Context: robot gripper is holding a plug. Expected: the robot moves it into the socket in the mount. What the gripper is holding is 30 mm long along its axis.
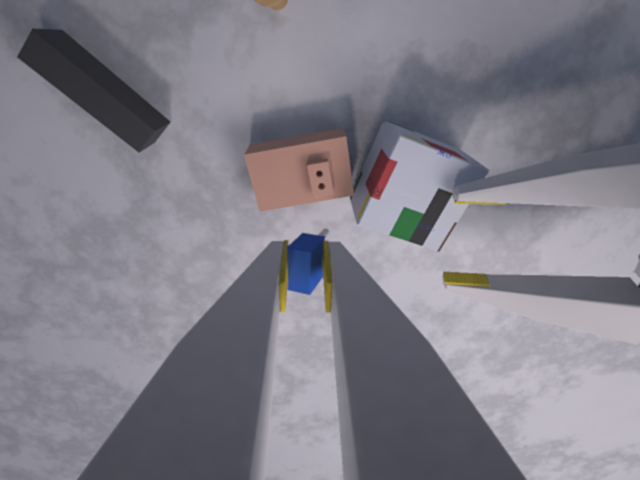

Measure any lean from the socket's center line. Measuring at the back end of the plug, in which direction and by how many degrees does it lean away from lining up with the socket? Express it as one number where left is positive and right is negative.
+20°
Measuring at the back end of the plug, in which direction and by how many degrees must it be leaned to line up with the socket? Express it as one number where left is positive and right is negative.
-20°
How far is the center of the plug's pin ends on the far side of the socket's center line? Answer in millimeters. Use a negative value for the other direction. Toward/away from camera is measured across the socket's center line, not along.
0
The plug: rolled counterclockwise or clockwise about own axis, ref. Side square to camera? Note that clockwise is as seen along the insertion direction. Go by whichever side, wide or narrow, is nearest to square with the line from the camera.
Counterclockwise
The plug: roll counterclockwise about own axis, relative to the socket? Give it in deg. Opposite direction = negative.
-11
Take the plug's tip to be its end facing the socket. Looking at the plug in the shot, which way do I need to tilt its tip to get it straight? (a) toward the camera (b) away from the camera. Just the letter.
a
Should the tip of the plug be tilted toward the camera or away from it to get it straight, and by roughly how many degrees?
Toward the camera, 9°
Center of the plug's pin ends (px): (325, 240)
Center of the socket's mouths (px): (320, 180)
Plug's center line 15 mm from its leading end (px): (313, 254)
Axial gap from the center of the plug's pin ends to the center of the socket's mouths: 76 mm
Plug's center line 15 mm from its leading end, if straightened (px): (327, 259)
